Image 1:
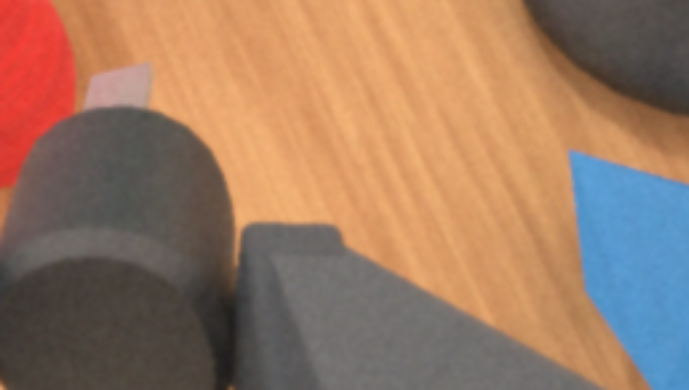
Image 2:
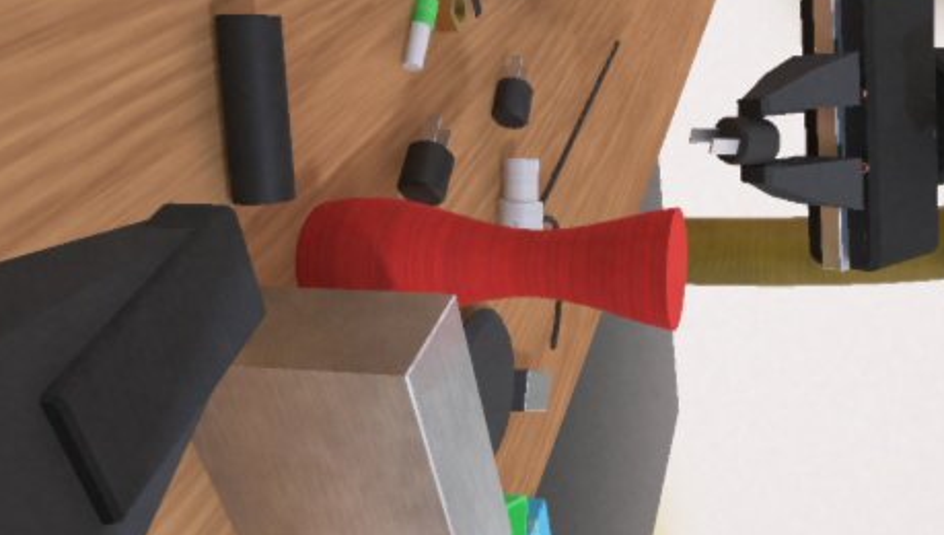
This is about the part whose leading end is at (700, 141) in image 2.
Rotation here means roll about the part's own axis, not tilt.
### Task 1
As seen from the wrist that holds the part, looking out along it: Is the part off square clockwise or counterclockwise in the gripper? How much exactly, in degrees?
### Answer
18.6 degrees counterclockwise

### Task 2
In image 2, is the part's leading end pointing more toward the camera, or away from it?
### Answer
Toward

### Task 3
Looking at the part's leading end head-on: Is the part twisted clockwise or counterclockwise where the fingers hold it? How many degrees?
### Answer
18.6 degrees clockwise

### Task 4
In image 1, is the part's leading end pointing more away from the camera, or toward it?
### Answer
Away

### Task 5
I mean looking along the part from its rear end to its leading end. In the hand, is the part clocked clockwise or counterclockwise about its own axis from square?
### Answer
Counterclockwise

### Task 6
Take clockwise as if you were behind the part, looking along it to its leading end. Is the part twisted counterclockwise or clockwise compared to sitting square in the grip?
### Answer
Counterclockwise
